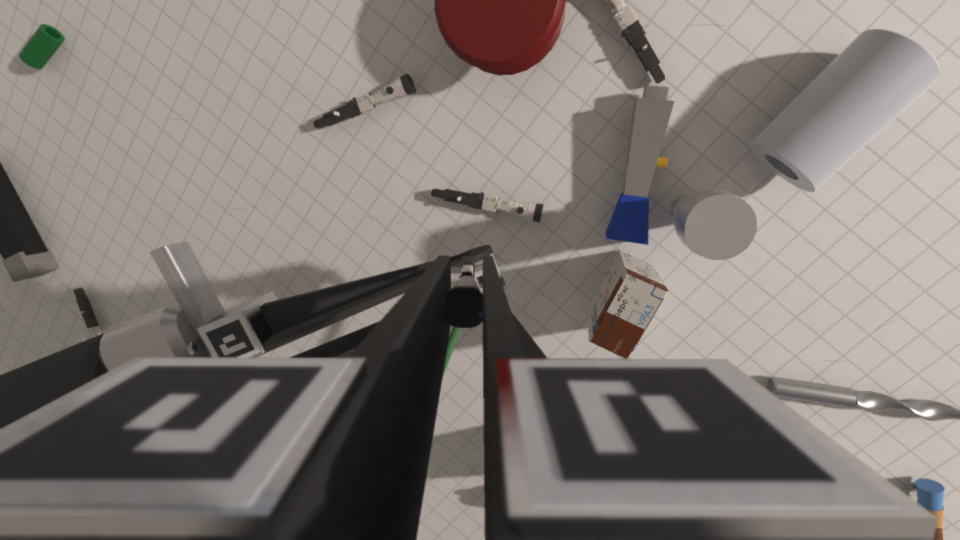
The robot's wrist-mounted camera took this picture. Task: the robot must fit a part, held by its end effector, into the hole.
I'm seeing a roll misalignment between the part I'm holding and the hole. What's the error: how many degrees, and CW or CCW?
22° CW

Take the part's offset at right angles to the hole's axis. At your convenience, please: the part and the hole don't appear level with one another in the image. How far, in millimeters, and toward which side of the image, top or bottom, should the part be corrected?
Toward the bottom, 8 mm

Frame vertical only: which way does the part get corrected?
Toward the bottom

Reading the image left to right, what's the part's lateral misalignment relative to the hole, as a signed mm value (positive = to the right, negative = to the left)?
-5 mm
